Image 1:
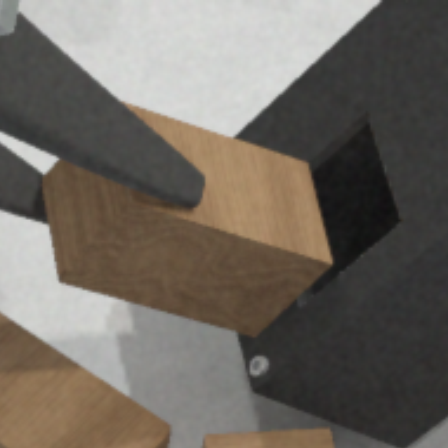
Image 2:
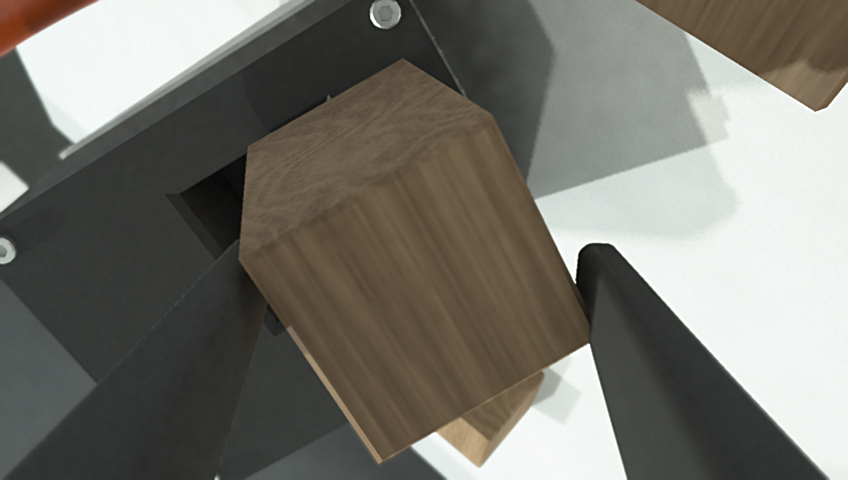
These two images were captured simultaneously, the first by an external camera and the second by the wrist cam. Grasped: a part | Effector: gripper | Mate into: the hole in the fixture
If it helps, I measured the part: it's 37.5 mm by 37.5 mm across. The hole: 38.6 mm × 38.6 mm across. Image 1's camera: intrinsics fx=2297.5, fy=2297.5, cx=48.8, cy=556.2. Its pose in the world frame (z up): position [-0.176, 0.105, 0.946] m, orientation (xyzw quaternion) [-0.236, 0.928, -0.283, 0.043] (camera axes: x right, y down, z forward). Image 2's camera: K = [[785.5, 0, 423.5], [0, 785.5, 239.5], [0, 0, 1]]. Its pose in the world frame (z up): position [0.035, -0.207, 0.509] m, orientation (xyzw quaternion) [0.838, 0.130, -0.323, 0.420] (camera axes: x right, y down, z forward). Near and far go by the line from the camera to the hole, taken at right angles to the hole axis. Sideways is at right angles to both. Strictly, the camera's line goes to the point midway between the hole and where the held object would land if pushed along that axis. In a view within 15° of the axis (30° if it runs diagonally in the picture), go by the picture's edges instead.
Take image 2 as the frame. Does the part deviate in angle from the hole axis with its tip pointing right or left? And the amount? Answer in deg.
Left, 5.7 deg

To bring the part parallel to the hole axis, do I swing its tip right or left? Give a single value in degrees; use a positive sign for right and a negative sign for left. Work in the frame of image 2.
5.7
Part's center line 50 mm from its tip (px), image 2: (406, 251)
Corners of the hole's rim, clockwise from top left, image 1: (273, 199), (364, 119), (396, 220), (302, 299)
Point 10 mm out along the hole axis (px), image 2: (296, 239)
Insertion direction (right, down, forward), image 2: [-0.09, -0.38, 0.92]

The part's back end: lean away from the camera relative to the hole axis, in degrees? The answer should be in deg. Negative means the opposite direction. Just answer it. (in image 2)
-3.9

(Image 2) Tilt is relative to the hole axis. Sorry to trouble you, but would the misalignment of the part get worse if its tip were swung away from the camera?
Yes
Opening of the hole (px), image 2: (299, 222)

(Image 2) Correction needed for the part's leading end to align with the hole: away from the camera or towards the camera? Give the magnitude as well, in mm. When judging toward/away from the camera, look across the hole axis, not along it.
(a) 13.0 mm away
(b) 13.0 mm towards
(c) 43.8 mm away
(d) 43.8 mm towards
a

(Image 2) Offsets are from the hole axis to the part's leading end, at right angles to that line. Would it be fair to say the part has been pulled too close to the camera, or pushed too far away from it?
pulled

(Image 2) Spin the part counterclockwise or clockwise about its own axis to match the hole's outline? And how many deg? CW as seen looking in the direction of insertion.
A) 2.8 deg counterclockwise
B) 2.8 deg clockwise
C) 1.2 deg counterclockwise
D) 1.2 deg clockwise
A
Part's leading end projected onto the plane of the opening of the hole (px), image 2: (367, 172)
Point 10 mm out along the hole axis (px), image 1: (309, 198)
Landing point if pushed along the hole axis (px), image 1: (289, 253)
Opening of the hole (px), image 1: (333, 209)
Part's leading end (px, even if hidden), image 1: (283, 251)
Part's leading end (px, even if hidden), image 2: (368, 175)
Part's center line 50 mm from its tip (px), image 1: (145, 209)
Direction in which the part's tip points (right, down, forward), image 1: [0.84, 0.17, 0.52]

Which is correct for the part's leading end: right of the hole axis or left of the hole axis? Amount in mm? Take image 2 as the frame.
Right, 14.5 mm

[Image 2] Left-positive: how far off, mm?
-14.5 mm

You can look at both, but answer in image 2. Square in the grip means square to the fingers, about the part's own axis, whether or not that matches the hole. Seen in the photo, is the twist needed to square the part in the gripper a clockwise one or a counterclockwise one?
It's a clockwise twist.

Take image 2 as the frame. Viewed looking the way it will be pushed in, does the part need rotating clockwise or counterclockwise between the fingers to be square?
clockwise

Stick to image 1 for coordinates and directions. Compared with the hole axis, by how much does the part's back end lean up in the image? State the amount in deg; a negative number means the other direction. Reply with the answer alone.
-5.5

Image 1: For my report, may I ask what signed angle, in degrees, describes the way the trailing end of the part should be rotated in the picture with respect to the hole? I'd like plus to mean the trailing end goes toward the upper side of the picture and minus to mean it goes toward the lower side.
+5.5°
